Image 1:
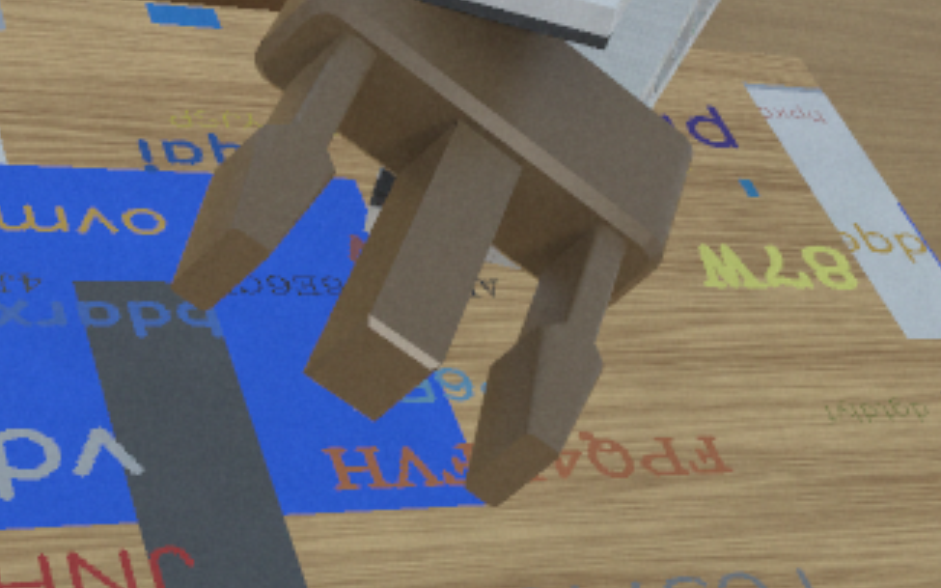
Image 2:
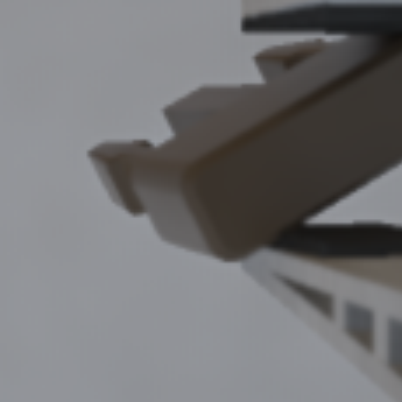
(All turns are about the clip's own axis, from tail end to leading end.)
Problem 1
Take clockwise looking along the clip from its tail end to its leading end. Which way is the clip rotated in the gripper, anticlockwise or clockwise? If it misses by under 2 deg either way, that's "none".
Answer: anticlockwise

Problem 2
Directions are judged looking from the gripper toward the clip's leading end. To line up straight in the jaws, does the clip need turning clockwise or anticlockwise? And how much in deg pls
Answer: 29 deg clockwise
